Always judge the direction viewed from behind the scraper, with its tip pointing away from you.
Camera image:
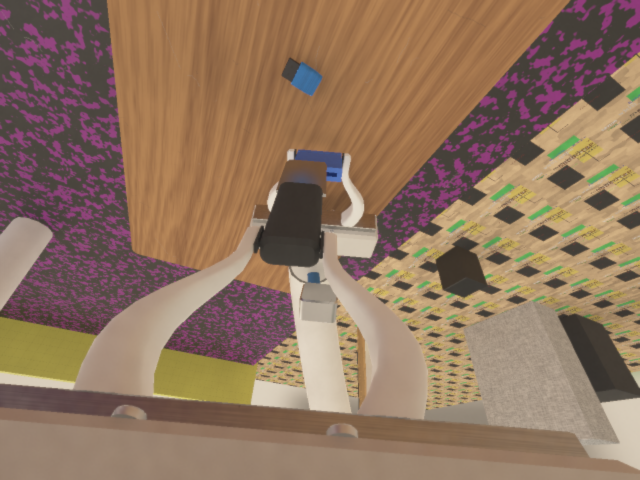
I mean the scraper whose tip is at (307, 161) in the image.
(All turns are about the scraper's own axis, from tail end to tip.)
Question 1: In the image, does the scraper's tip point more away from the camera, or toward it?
away
